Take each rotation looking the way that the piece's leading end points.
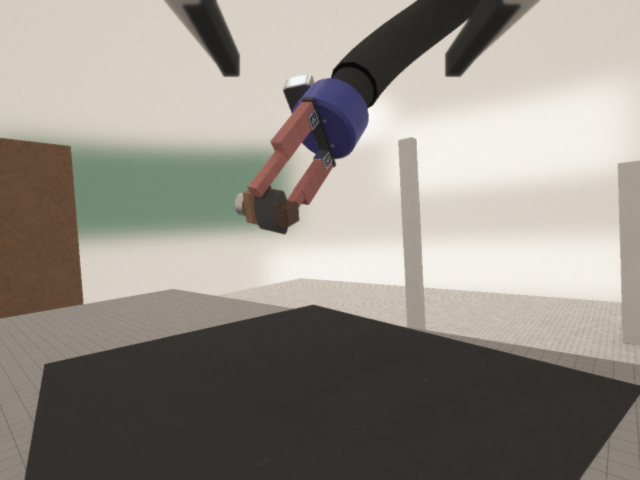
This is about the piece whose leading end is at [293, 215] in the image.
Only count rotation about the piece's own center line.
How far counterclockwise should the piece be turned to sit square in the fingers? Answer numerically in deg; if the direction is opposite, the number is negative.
-28
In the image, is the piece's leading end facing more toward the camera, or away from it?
toward
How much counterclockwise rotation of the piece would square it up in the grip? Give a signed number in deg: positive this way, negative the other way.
-28
